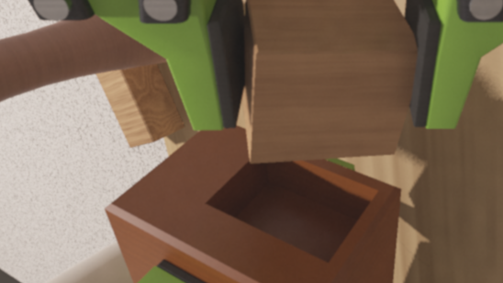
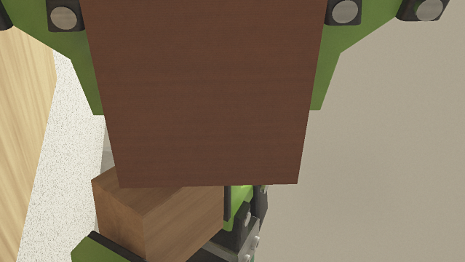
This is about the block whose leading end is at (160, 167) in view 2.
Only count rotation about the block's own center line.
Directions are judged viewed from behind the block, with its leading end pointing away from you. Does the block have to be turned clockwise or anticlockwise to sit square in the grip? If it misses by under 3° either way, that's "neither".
Clockwise

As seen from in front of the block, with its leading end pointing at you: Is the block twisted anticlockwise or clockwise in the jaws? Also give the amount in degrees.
Clockwise, 11°

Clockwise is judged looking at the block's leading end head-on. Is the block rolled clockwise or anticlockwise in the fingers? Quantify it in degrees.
Clockwise, 11°

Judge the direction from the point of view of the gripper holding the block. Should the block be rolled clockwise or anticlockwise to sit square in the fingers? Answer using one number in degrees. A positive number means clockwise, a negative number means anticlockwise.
11
